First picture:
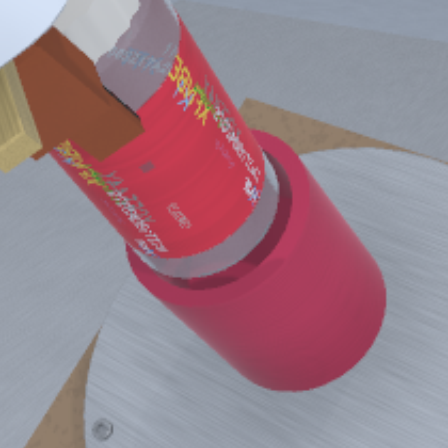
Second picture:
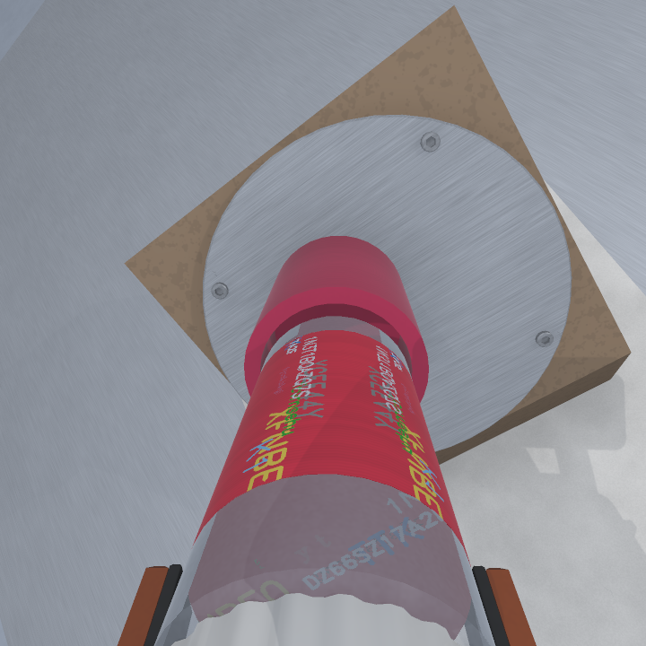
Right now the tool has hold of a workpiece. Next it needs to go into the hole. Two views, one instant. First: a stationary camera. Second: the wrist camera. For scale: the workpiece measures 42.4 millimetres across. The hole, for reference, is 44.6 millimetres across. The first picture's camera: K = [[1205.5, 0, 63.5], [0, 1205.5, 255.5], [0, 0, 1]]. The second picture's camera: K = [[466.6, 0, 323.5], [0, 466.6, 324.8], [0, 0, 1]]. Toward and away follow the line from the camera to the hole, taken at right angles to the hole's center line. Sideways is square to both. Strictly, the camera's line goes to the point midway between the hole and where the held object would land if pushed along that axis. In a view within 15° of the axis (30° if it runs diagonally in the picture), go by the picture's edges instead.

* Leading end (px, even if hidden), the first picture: (204, 210)
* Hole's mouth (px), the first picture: (213, 214)
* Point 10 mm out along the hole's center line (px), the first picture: (197, 197)
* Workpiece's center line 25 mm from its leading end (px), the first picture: (168, 161)
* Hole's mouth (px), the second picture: (335, 374)
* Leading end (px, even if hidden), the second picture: (335, 383)
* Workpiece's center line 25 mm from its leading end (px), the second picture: (333, 431)
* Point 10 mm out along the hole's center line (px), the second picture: (335, 392)
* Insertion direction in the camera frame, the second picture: [0.04, -0.40, 0.92]
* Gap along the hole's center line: 3.5 mm
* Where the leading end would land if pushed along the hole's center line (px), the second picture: (335, 377)
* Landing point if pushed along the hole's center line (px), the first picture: (210, 216)

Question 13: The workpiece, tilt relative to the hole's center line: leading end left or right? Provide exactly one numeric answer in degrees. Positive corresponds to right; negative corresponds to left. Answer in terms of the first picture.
-4

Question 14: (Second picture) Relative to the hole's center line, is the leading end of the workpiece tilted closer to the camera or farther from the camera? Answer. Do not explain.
Farther

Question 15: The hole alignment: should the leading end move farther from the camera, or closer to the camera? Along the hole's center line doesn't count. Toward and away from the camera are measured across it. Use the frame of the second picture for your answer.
Closer

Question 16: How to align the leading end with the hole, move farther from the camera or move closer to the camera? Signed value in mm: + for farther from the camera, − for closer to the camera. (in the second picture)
-1.1
